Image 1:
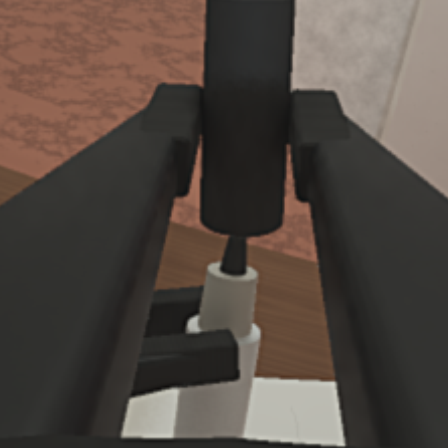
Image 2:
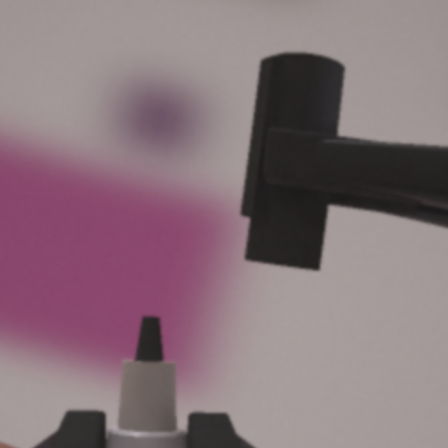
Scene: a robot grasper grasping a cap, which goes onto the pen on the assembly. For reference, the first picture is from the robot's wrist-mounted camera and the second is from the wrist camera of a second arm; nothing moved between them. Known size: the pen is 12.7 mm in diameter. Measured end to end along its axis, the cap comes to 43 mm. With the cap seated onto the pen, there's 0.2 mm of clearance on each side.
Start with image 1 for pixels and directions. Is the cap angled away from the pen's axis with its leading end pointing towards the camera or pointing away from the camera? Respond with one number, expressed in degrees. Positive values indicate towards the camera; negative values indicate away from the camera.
-7
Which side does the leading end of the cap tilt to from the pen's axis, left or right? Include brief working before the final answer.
Leading end at (241, 220)
30 mm back along its center line: (247, 66)
If it were straight, that would be at (264, 65)
The difference has a component of 16.2 px left
At about 5.55 px/mm, that's 16.2 / 5.55 = 2.9 mm
Its back end leans asin(2.9 / 30) = 6° that way, so its leading end points right
So: right
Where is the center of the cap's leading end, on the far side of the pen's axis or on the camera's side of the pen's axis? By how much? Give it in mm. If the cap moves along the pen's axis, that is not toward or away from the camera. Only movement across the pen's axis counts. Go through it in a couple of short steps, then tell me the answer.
Image 1: leading end at (241, 220), pen at (238, 232)
Image 2: leading end at (281, 265), pen at (151, 316)
Let g be the gap along the axis, d the offset away from image 1's camera, and s the offset to the right in image 1
s ≈ 0.2 mm
In image 1 it looks 2.3 mm out along the axis: 0.95 g + 0.31 d = 2.3
In image 2 it looks 26.5 mm across the axis (right is positive): -0.96 d + 0.28 s = 26.5
Solving: g = 11.4 mm, d = -27.5 mm
So: 27.5 mm to the camera's side
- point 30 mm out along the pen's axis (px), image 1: (258, 102)
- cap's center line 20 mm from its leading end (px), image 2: (294, 170)
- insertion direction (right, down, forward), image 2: [-0.04, 1.00, -0.03]
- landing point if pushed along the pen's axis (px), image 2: (280, 319)
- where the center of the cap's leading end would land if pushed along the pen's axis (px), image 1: (233, 274)
